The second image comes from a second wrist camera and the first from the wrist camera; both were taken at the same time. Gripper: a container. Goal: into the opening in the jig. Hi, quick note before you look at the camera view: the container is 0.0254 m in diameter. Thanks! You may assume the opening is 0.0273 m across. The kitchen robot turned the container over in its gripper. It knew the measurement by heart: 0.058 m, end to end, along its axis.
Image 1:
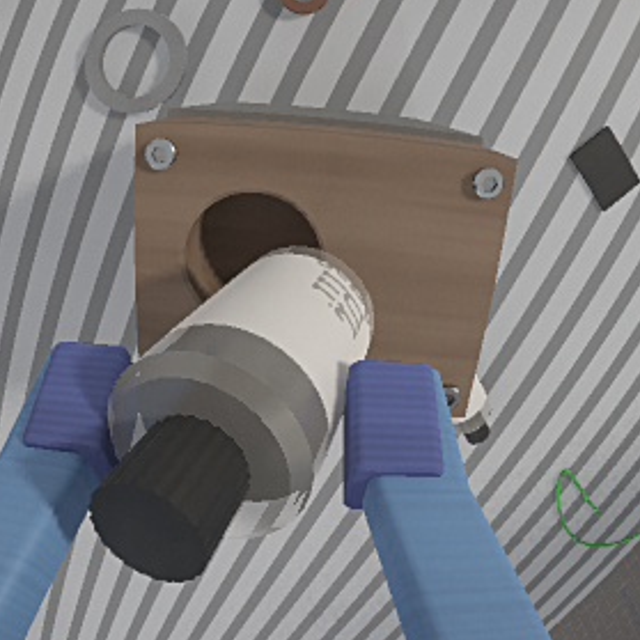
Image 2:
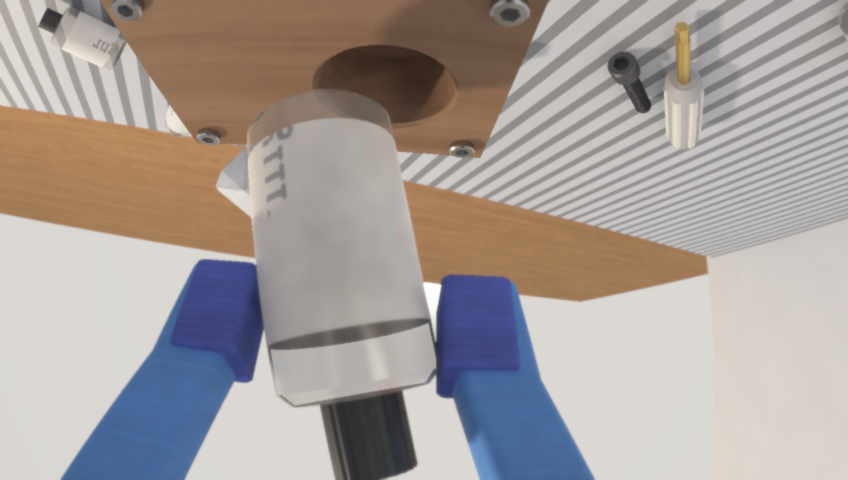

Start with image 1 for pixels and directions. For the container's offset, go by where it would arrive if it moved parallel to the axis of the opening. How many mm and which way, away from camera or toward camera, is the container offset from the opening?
4 mm away from the camera.
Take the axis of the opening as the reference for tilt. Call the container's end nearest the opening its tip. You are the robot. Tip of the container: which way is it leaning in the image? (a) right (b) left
a
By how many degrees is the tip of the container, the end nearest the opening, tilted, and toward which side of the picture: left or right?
14° to the right
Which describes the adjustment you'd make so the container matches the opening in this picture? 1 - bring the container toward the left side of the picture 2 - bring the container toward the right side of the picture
1
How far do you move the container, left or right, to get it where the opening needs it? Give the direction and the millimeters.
12 mm left
